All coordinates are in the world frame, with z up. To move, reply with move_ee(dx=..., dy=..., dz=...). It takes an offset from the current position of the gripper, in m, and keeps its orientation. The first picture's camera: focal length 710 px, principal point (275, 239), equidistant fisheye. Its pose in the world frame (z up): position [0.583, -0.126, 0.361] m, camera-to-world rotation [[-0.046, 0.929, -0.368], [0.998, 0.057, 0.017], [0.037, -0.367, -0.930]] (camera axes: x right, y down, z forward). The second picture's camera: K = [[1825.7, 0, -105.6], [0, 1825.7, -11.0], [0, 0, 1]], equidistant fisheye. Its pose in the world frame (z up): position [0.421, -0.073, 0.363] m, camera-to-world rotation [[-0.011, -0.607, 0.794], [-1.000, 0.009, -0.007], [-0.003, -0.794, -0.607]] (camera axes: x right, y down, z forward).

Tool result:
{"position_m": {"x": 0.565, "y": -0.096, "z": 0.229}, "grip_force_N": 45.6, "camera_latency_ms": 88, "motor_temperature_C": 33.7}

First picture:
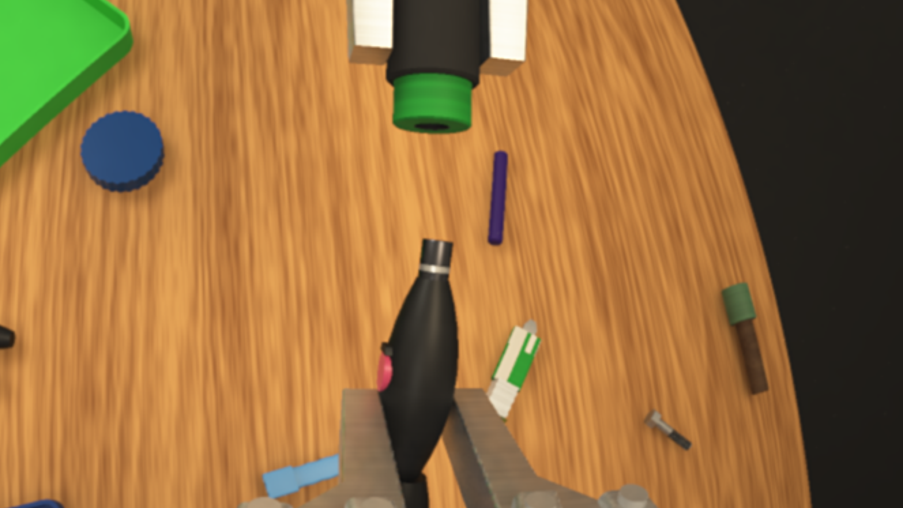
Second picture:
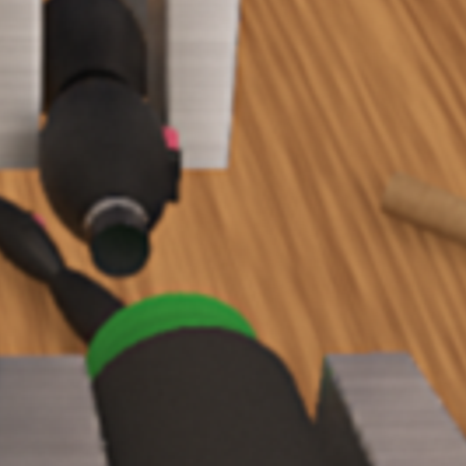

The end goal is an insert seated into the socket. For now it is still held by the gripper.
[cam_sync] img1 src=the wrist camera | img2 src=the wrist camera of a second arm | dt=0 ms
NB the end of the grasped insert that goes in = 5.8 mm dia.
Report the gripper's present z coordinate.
0.229 m
